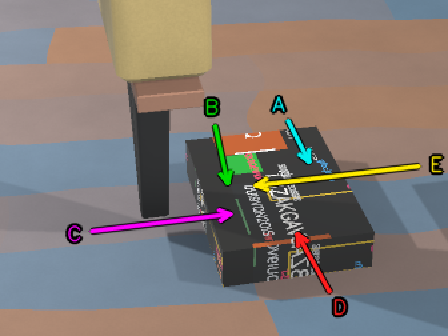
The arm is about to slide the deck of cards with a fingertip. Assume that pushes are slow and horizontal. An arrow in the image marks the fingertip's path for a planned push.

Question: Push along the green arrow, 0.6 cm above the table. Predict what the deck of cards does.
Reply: It slides, and turns counterclockwise by about 10° (seen from above).

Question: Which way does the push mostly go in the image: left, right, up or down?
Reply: down
